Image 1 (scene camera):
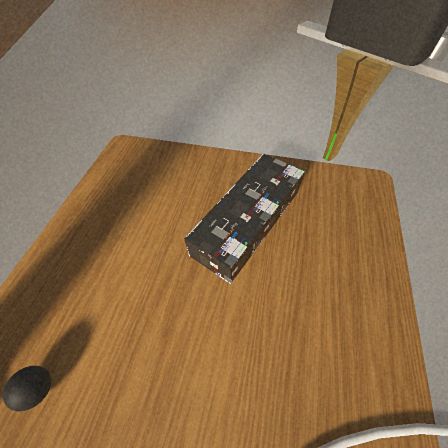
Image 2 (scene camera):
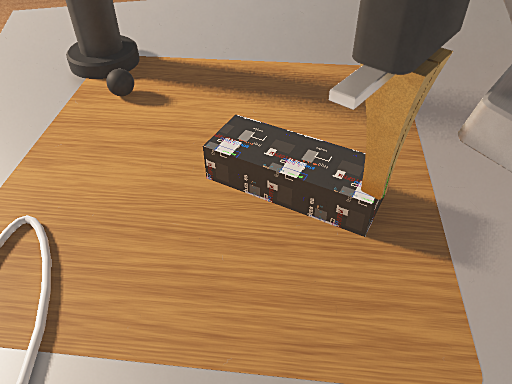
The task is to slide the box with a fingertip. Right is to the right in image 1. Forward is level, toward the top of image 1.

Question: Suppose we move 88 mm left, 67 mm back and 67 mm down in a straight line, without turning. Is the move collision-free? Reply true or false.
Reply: false
